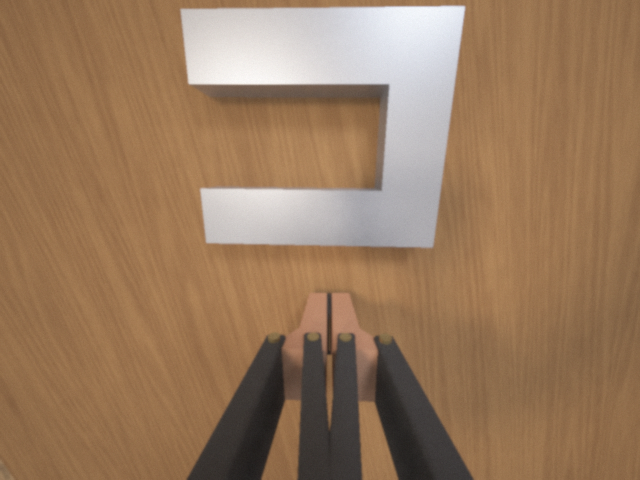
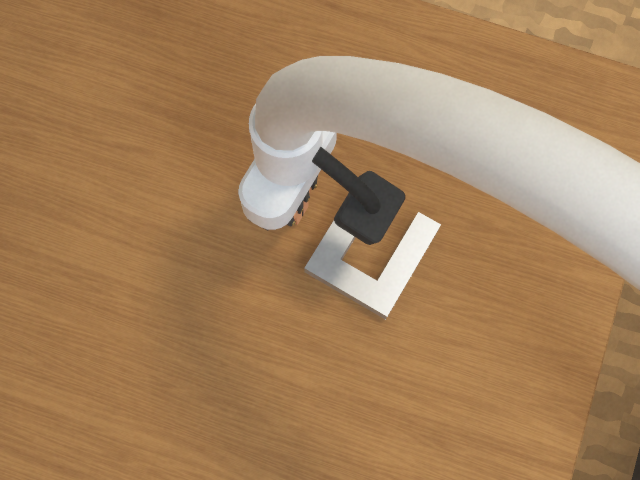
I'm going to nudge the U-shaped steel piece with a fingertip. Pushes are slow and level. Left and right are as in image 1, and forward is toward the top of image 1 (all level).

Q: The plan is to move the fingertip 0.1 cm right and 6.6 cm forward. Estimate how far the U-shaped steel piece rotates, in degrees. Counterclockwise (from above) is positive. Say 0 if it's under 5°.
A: 0

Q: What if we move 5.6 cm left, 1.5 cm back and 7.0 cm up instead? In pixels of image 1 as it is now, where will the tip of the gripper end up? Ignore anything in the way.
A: (147, 472)

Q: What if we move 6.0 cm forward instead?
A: (330, 204)
